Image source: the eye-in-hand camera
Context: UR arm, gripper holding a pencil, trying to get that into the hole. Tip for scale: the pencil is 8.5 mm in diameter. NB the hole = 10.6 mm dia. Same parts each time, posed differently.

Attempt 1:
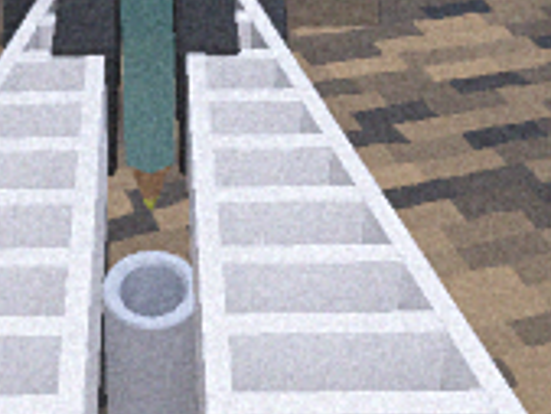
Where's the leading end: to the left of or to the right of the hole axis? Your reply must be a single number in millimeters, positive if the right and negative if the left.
0.0

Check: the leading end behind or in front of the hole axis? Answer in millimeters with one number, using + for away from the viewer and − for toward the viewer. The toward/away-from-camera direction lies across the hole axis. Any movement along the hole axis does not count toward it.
0.0
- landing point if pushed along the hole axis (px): (152, 286)
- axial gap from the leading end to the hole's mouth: 16.2 mm

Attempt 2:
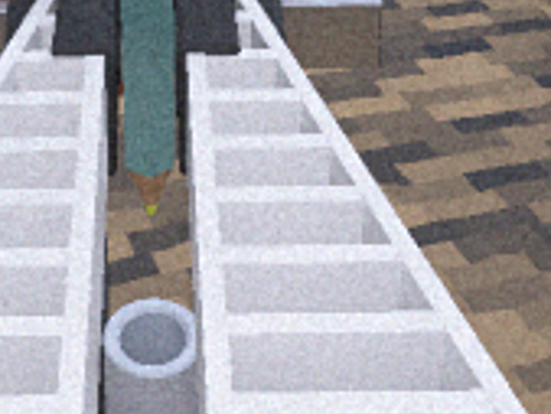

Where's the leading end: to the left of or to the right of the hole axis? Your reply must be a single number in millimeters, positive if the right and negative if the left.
0.1

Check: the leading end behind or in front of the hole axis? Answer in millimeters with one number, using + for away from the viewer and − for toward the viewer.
1.0
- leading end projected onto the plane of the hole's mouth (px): (153, 330)
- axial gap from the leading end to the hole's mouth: 23.1 mm

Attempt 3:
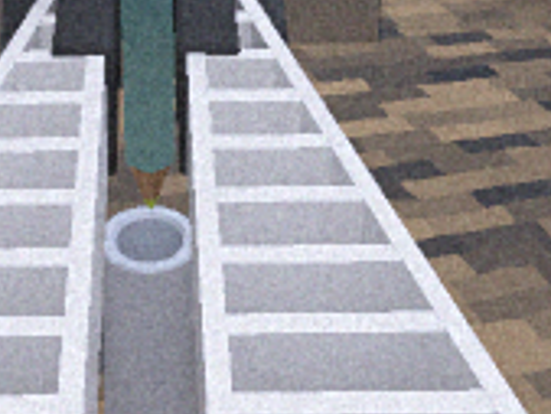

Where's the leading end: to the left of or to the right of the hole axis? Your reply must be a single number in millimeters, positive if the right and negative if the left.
0.3

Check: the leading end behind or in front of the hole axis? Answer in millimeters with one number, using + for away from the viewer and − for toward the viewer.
-1.5
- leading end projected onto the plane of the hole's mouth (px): (151, 242)
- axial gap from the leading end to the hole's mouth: 6.4 mm

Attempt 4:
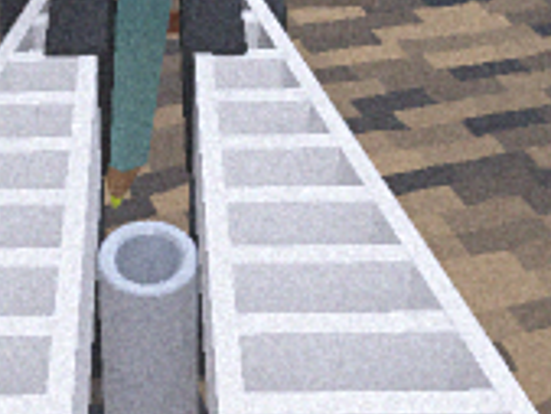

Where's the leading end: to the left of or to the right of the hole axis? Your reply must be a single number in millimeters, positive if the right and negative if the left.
-4.8

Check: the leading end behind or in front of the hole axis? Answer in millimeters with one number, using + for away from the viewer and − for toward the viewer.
-0.1
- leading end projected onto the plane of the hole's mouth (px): (117, 257)
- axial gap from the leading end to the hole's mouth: 10.5 mm

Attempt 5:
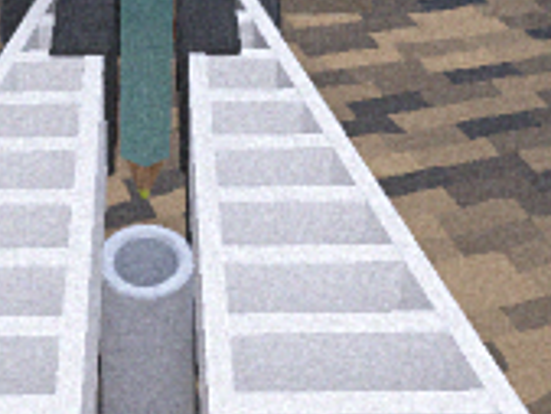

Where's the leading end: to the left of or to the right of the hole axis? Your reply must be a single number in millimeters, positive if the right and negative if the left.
0.1

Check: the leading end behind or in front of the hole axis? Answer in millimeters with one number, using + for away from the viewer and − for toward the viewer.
-2.8
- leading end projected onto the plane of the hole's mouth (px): (146, 271)
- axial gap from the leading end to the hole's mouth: 15.3 mm

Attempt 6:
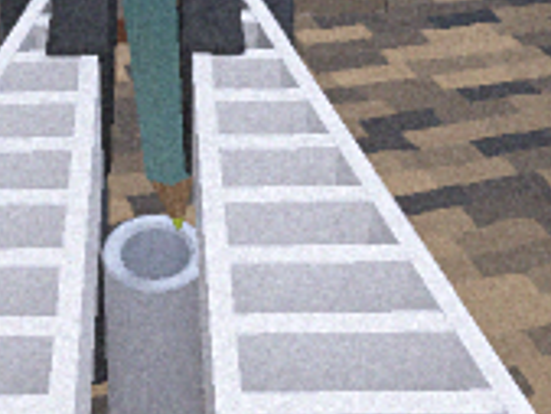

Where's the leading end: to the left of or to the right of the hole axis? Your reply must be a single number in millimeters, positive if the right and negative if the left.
3.6

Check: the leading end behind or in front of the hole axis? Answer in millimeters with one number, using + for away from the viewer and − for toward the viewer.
-0.1
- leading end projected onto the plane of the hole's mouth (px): (178, 250)
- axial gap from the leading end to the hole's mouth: 4.2 mm

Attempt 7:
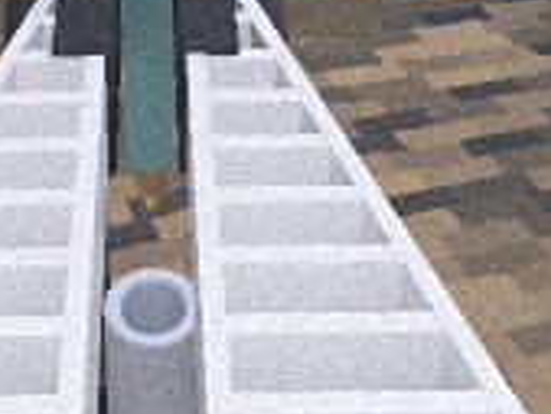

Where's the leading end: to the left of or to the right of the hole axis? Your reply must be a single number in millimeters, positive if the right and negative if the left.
0.0

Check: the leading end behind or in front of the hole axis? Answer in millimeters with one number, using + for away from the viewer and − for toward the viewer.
-0.6
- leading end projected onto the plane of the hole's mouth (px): (152, 308)
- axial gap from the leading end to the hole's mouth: 20.6 mm

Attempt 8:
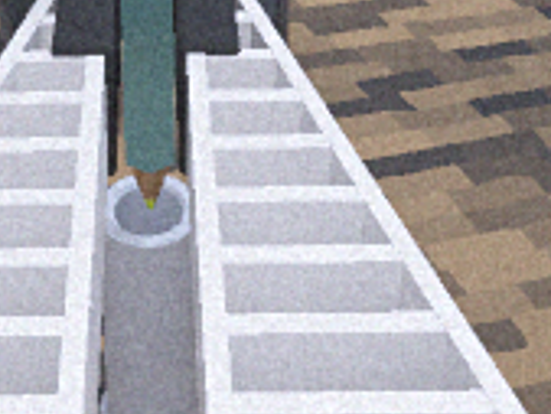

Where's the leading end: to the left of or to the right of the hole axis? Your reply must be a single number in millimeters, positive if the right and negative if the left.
0.4

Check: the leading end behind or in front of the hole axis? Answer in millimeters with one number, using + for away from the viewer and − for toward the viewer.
-0.3
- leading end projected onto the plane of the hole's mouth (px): (150, 208)
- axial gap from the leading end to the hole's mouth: 0.2 mm
